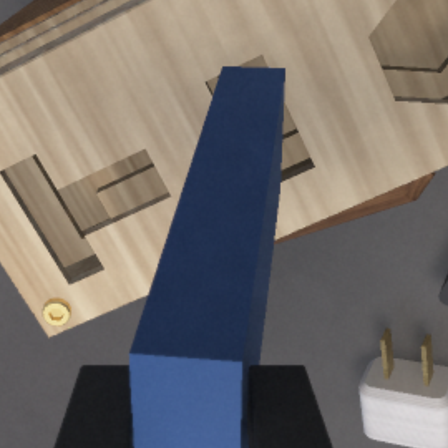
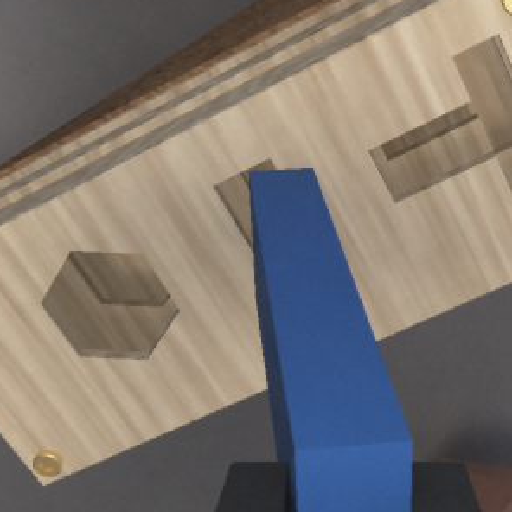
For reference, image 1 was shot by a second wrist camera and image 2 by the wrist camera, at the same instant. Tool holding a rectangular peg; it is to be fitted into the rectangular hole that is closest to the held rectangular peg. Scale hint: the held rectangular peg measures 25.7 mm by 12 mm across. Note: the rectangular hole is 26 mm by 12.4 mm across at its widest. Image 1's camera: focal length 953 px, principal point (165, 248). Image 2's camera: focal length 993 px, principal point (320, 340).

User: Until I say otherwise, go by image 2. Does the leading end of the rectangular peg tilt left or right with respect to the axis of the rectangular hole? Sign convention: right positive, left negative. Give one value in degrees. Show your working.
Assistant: Leading end at (283, 234)
50 mm back along its center line: (310, 353)
If it were straight, that would be at (271, 372)
The difference has a component of 37.0 px right
At about 6.76 px/mm, that's 37.0 / 6.76 = 5.5 mm
Its tail end leans asin(5.5 / 50) = 6° that way, so its leading end points left
Answer: -6
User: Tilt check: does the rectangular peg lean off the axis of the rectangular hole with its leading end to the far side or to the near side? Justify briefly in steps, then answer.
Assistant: If it were straight, the rectangular peg would be seen about 24° from end-on
It's seen about 21° from end-on
Its tail end leans 24 - 21 = 3° to the near side, so its leading end points to the far side
Answer: Far side
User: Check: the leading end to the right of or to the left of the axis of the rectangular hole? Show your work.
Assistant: Leading end at (283, 234), rectangular hole at (274, 228)
Gap along the axis ≈ 2.7 mm
Pushed straight in, it lands at (283, 228)
Its miss has a component of 9.5 px right
Scale that way ≈ 5.15 px/mm
Offset = 9.5 / 5.15 = 1.8 mm
Answer: Right
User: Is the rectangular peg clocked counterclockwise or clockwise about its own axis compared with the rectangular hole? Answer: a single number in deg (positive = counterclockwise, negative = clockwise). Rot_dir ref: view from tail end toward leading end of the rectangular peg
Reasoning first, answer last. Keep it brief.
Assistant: Across its leading end, its midline runs from (252, 236) to (314, 232)
Matched to the rectangular hole, that would run from (255, 248) to (311, 219)
So it's rolled about 26° clockwise
Answer: -26
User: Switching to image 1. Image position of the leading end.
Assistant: (252, 129)
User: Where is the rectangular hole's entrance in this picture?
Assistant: (261, 125)
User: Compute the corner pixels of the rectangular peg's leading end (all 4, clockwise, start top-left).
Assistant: (222, 66), (285, 68), (280, 189), (221, 187)
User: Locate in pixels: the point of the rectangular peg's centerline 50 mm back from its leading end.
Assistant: (226, 254)
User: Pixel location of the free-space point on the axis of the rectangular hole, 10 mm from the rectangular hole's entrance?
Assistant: (263, 142)
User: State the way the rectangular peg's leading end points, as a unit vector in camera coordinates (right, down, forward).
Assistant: [0.16, -0.49, 0.86]
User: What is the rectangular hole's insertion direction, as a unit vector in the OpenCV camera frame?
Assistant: [0.04, -0.44, 0.90]
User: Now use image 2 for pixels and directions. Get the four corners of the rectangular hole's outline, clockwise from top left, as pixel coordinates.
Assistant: (213, 186), (270, 157), (332, 269), (278, 294)
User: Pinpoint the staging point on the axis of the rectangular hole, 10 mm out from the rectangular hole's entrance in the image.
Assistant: (271, 250)
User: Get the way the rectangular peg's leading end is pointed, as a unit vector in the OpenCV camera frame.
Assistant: [-0.11, -0.45, 0.89]
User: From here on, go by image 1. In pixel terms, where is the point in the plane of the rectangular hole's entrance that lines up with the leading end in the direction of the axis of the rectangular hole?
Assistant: (251, 125)
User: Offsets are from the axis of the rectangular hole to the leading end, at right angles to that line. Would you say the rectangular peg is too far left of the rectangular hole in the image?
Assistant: Yes
